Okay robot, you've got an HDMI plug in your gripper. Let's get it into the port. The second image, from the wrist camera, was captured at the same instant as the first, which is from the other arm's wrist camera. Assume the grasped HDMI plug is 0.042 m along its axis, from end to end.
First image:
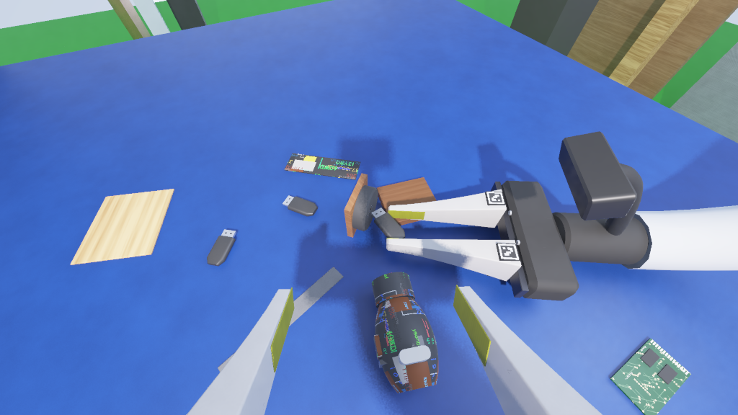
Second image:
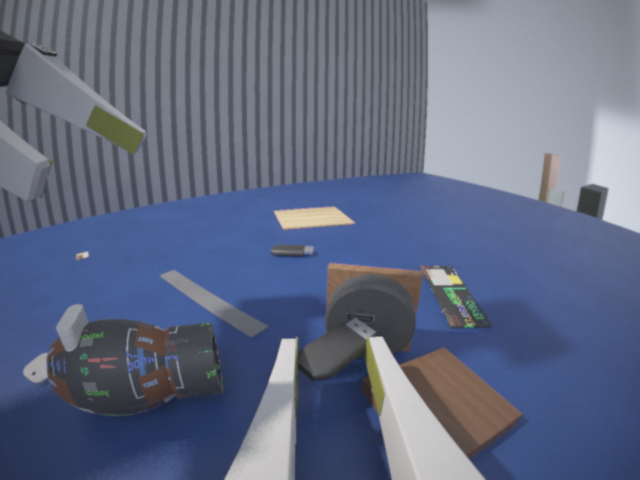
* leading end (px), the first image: (375,211)
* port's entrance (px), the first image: (369,211)
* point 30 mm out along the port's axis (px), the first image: (396,218)
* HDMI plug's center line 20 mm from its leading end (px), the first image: (387,224)
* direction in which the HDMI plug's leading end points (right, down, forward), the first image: [-0.59, -0.69, 0.41]
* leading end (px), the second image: (365,327)
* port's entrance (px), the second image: (359,318)
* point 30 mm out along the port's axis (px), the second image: (353,354)
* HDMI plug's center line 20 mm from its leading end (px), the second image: (338,346)
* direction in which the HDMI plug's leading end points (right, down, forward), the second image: [0.72, -0.32, 0.62]
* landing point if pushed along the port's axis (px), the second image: (366,321)
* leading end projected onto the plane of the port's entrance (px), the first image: (370,209)
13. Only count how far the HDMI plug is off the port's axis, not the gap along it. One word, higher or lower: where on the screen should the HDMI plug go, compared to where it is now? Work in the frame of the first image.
lower
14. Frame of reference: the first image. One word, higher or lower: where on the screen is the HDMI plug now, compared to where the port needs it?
higher
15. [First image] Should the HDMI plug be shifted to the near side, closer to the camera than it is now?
Yes
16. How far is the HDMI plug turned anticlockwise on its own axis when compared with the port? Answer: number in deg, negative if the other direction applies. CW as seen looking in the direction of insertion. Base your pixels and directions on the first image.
-8
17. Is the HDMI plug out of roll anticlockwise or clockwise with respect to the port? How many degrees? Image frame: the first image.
8° clockwise
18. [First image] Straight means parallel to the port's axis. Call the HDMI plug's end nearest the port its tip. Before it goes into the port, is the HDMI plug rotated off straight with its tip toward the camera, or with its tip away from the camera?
It's rotated with its tip away from the camera.
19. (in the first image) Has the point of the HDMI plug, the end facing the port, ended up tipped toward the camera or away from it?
Away from it
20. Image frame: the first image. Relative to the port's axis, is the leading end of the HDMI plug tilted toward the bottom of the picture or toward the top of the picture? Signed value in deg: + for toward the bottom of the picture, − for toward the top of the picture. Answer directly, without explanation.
-31
